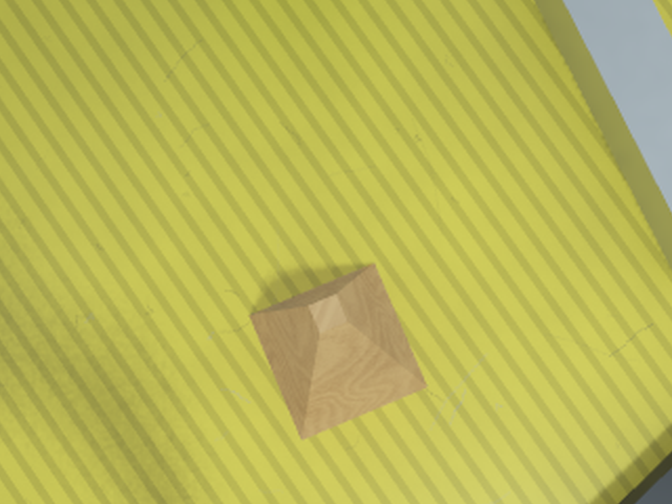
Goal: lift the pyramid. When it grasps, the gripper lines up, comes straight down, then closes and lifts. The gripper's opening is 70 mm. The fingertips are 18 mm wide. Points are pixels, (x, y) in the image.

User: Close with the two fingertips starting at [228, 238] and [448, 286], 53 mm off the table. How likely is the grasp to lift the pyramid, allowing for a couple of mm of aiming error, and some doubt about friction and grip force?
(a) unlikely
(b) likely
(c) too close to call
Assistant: a
